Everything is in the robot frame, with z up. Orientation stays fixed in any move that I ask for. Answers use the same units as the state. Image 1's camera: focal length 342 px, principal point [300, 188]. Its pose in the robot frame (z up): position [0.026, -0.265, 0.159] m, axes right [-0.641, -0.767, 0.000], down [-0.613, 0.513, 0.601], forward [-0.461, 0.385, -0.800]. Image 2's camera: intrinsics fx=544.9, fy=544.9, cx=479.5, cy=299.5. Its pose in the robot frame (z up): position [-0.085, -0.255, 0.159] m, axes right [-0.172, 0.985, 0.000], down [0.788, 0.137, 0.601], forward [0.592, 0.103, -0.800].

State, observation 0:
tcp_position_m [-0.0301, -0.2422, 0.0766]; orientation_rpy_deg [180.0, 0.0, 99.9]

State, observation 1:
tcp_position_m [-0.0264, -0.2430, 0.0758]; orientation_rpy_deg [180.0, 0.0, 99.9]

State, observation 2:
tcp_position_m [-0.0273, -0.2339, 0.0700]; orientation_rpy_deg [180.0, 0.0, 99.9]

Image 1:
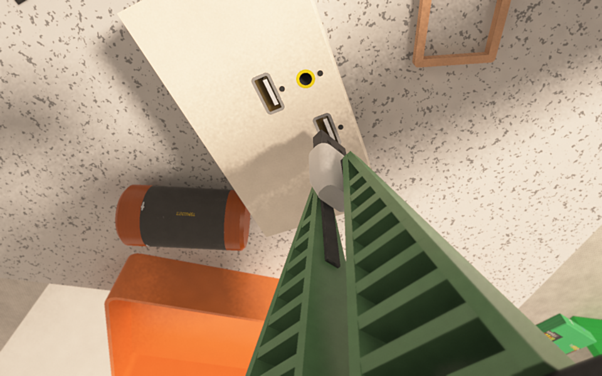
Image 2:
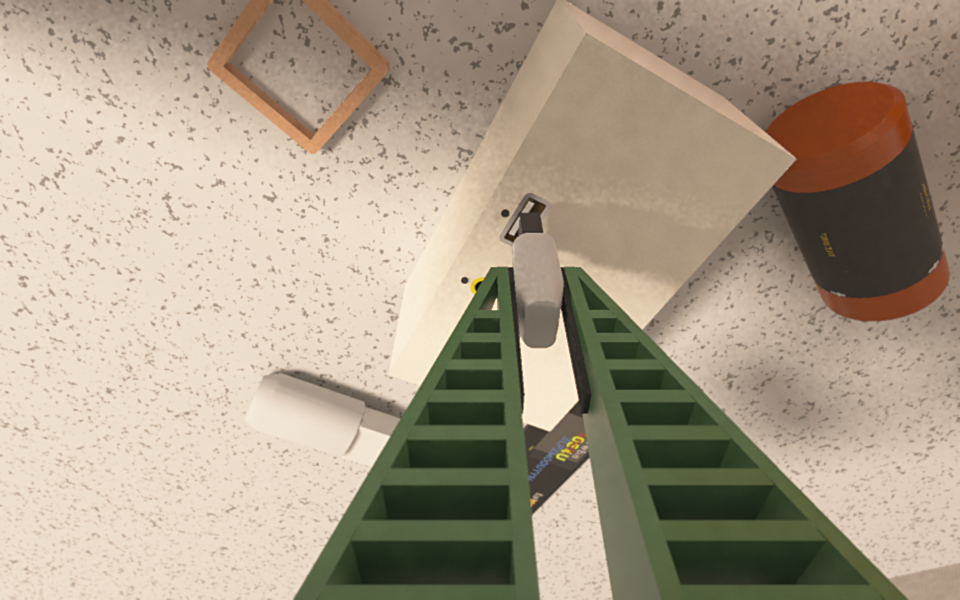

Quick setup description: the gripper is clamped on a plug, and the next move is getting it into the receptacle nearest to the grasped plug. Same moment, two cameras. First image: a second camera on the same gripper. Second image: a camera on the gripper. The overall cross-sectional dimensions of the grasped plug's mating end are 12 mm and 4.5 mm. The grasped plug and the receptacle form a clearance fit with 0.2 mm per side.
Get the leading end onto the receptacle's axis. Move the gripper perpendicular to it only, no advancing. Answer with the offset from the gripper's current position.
[0.0006, -0.0002, 0.0000]

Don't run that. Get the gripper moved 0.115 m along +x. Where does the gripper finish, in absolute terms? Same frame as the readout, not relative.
[0.0877, -0.2339, 0.0700]
